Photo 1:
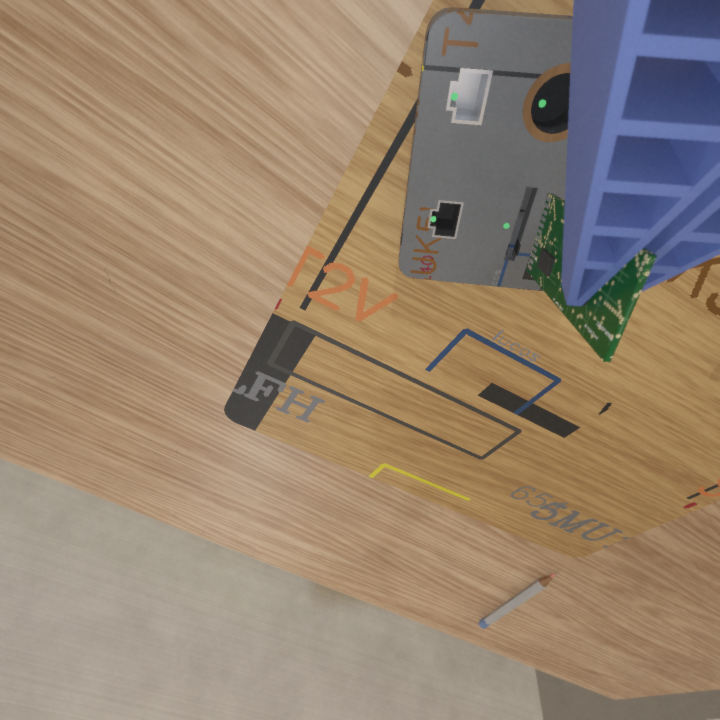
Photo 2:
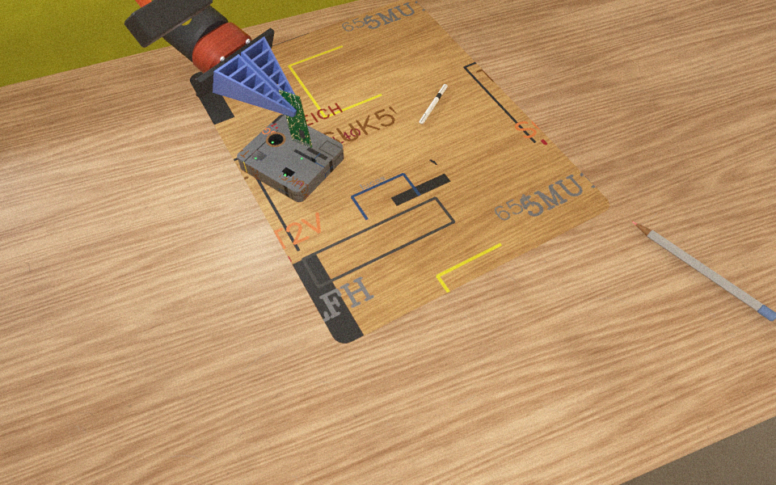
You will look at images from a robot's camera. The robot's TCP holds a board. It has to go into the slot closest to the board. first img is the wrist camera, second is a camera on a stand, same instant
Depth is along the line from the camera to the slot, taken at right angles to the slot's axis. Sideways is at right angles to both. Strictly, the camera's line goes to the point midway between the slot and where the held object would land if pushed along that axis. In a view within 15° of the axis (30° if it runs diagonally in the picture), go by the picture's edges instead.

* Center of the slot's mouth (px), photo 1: (520, 226)
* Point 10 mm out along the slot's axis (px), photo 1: (525, 239)
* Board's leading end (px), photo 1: (538, 233)
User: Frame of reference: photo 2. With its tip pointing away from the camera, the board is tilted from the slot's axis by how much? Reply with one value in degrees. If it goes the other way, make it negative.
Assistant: -10.4
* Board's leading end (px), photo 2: (302, 143)
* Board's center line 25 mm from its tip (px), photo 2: (297, 123)
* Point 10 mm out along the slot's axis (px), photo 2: (303, 148)
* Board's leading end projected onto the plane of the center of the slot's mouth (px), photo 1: (531, 217)
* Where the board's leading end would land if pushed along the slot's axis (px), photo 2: (303, 152)
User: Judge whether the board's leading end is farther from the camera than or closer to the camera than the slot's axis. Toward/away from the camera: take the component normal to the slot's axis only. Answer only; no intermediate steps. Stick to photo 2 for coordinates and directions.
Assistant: Farther
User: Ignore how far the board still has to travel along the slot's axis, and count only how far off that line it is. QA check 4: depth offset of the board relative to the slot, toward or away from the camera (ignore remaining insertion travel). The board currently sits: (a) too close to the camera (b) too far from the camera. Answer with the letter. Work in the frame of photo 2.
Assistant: b
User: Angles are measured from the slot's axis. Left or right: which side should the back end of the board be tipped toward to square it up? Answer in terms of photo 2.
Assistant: Right
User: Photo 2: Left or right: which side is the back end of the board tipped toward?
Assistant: Left
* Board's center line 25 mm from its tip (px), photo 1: (568, 259)
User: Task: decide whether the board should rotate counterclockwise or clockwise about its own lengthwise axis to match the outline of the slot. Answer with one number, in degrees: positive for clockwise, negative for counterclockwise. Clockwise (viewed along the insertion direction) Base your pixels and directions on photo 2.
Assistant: 0.0
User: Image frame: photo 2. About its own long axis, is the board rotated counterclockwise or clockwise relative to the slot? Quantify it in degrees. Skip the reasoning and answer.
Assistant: 0.0°
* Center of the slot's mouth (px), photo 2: (304, 155)
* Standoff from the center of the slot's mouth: 12 mm
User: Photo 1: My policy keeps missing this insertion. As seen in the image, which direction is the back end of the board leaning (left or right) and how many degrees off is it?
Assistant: Right, 9.5 degrees
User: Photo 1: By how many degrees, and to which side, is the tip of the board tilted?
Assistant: 9.5° to the left
